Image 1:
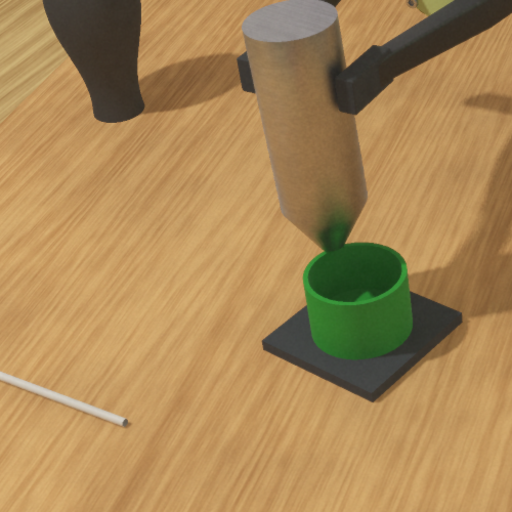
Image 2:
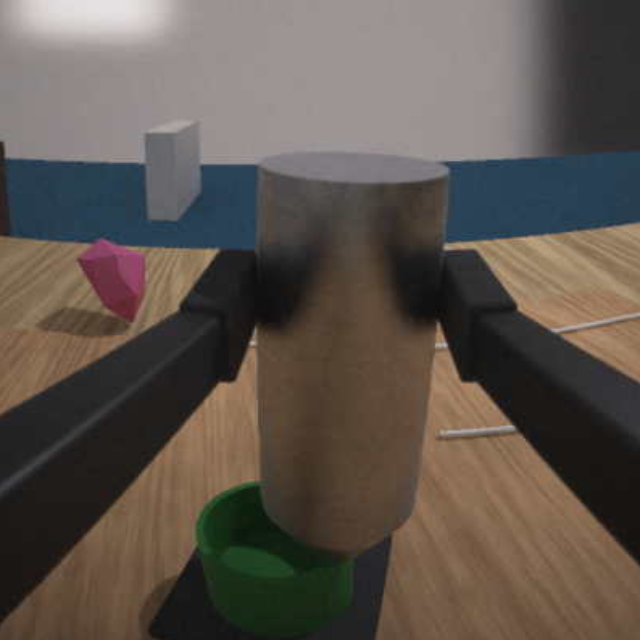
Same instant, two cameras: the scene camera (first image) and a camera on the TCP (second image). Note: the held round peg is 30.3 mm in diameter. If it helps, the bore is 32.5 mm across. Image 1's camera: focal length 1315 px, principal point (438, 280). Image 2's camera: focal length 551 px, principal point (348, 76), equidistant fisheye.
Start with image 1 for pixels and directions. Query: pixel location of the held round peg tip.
(332, 244)

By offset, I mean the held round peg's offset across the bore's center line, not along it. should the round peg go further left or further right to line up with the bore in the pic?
further right

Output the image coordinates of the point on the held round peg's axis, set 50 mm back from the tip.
(308, 119)

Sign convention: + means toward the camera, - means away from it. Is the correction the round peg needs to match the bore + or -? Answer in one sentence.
The correction is +.

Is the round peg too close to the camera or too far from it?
Too far

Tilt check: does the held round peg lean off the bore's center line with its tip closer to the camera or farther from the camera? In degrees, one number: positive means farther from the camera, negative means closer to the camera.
-1

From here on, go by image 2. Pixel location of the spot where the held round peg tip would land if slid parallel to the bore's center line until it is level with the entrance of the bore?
(335, 555)

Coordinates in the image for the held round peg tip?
(335, 549)

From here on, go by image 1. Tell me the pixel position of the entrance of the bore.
(354, 272)

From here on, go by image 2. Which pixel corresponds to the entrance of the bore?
(274, 527)

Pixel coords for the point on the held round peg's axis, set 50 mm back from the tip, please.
(344, 364)

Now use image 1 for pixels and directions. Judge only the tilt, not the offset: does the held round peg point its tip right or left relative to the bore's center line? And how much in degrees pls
right, 2 degrees

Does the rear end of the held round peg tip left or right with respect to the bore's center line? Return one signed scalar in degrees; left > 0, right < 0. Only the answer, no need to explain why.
2

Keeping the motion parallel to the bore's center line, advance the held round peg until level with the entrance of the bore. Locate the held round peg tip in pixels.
(333, 249)

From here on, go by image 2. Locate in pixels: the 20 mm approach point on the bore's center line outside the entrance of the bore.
(268, 467)

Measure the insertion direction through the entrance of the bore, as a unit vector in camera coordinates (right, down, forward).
[0.00, 1.00, 0.00]

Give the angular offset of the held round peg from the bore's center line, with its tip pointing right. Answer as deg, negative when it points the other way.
-2

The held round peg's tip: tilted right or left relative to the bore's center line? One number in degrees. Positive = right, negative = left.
-2
